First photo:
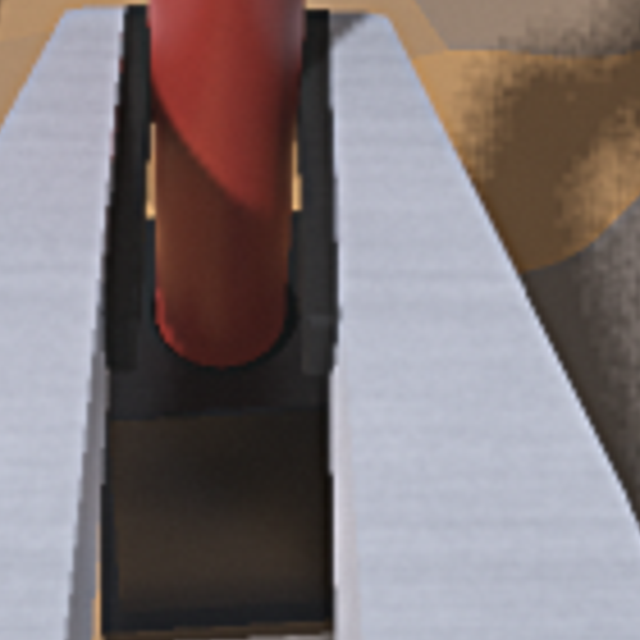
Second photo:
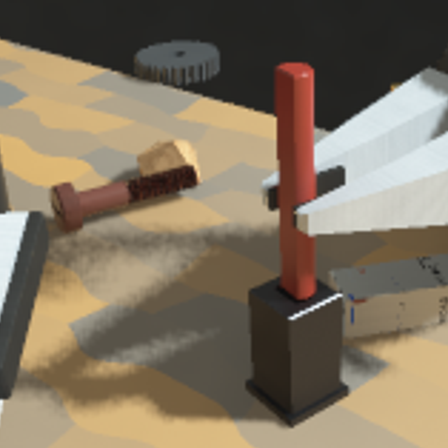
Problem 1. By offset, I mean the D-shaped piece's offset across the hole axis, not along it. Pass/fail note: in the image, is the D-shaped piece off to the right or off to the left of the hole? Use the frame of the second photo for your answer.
Off to the right

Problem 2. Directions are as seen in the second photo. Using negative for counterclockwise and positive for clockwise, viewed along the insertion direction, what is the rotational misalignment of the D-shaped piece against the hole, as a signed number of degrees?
+4.4°

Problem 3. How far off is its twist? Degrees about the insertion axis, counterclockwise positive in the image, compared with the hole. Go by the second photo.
-4.4

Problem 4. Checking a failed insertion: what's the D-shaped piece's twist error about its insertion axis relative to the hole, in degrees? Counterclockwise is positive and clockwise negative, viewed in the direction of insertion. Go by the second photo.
-4.4°
